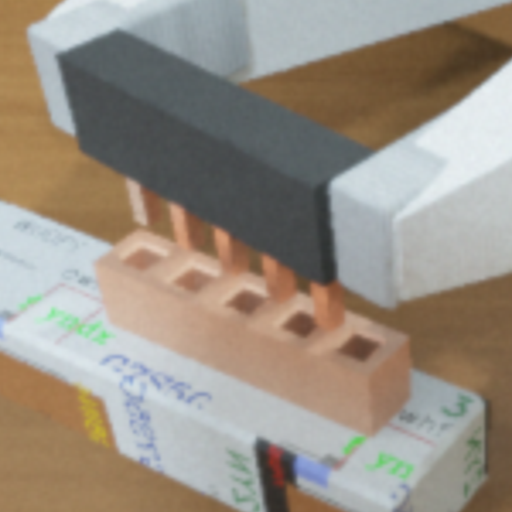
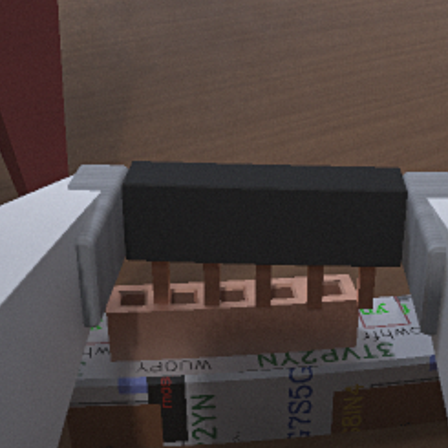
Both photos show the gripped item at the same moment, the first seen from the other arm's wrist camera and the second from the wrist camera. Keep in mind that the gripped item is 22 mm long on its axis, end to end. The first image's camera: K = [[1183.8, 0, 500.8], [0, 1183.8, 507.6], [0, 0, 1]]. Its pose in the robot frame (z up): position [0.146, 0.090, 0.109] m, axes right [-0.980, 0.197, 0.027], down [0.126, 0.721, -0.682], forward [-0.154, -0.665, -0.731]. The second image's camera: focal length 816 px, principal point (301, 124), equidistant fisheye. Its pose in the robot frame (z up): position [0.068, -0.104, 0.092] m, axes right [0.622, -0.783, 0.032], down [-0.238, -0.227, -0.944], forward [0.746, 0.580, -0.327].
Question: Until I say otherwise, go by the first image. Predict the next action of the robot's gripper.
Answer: Roll the gripped item 9 degrees counterclockwise, as seen from its upper end. Shift the gripped item 0.7 mm right and 5.8 mm toward the camera. Then push it straight in.
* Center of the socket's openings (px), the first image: (246, 298)
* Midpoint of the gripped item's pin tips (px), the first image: (235, 269)
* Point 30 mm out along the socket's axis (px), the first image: (206, 52)
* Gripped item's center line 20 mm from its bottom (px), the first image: (210, 116)
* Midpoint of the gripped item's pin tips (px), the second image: (263, 303)
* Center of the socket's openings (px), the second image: (232, 293)
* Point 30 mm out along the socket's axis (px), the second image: (231, 117)
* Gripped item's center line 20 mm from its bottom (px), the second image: (264, 187)
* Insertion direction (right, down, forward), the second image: [-0.03, 0.94, 0.33]
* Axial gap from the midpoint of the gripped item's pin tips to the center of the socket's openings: 0.2 mm
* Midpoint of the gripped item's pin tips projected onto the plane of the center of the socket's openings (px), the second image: (263, 304)
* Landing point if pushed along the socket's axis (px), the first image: (235, 270)
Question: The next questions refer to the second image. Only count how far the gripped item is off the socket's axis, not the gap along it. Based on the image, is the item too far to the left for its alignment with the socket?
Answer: No
